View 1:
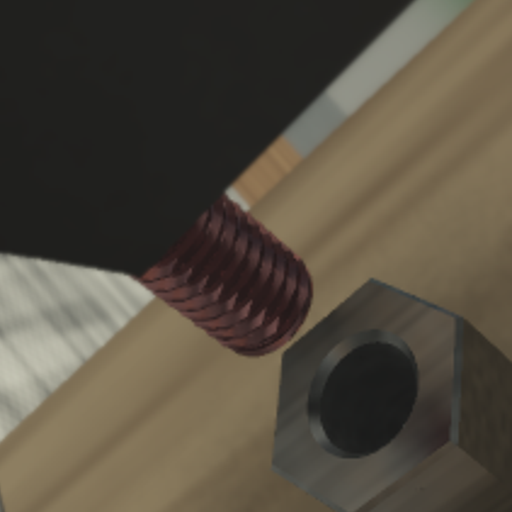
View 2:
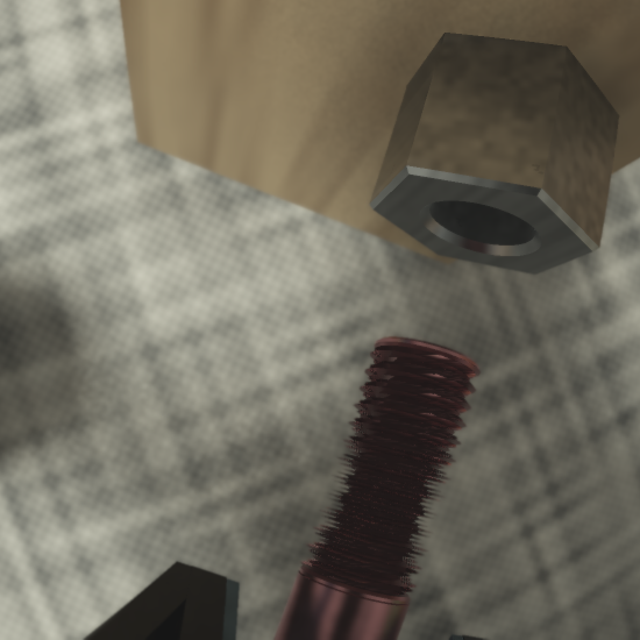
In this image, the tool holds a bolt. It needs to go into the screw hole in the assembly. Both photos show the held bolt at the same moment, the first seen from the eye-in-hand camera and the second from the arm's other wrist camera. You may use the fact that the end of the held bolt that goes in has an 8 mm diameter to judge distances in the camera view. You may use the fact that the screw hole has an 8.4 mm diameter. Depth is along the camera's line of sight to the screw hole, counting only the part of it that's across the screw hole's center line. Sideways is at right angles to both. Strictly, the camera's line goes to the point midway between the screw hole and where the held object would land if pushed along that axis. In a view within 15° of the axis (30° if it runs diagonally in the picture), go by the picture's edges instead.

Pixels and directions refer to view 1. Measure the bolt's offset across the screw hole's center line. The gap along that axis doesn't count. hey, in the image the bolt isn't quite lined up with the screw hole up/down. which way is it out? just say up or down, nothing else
up
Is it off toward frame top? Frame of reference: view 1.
Yes
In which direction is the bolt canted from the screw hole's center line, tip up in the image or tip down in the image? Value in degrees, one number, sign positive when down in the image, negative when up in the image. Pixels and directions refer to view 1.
3
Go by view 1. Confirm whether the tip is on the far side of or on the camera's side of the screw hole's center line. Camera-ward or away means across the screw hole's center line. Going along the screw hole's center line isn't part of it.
Far side
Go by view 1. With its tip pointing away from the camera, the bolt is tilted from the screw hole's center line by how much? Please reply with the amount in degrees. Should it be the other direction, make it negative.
1
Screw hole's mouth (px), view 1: [361, 393]
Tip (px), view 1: [267, 305]
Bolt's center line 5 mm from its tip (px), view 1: [220, 267]
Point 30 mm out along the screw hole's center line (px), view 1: [45, 182]
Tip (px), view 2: [427, 354]
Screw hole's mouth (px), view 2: [480, 230]
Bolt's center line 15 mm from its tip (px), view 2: [363, 561]
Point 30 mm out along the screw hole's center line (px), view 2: [355, 620]
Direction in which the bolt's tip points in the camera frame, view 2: [0.32, -0.86, 0.39]
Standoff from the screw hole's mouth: 10.4 mm
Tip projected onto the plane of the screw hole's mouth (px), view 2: [465, 221]
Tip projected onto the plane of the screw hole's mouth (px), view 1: [359, 373]
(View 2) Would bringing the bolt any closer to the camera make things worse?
Yes
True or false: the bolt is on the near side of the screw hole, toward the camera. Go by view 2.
True
